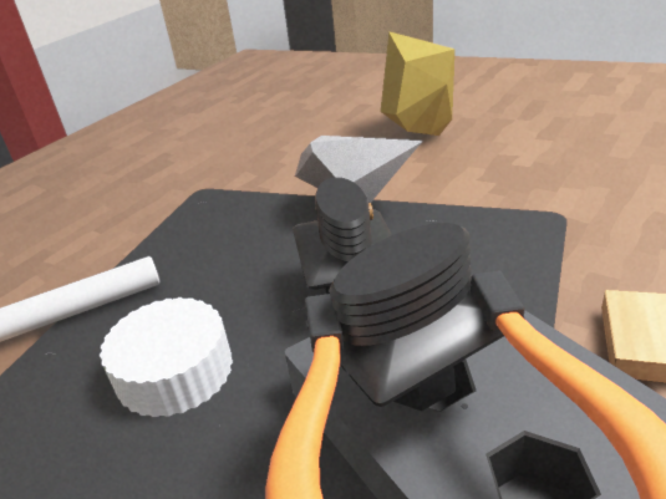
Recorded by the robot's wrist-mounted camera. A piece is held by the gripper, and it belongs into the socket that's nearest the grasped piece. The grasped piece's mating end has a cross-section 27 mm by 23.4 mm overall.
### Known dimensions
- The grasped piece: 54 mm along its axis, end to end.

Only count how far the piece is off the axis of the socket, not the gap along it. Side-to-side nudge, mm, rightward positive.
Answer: 5 mm
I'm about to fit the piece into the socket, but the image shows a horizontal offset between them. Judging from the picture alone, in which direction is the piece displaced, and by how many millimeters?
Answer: Left, 5 mm.
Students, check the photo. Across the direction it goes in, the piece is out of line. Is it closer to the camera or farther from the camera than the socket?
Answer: Closer
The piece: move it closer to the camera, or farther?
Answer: Farther
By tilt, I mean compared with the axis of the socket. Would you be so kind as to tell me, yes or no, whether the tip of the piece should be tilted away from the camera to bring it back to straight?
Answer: No
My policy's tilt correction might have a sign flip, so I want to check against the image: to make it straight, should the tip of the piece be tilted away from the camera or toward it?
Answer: The tip should be tilted toward the camera.
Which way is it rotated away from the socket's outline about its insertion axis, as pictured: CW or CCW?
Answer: CW
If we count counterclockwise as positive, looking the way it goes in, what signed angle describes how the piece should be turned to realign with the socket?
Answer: 2°
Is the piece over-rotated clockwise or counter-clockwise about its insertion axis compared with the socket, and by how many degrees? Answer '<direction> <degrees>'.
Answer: clockwise 2
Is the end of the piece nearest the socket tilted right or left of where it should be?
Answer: right
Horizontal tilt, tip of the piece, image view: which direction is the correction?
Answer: Left
